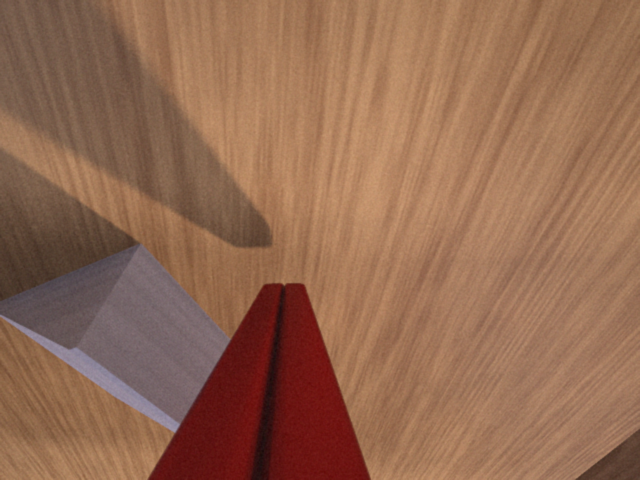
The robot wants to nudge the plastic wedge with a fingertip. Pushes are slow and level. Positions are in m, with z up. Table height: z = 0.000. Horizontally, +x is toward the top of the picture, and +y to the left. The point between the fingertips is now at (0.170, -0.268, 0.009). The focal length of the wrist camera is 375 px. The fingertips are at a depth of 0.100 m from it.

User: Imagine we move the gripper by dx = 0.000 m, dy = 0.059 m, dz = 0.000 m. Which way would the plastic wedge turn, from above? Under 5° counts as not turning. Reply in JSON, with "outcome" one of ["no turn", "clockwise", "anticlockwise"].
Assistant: {"outcome": "anticlockwise"}

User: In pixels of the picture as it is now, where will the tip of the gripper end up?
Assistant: (63, 289)

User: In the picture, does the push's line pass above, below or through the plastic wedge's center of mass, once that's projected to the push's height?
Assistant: Above it

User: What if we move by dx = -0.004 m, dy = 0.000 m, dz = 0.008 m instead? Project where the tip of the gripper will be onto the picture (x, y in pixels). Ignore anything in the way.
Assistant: (283, 323)
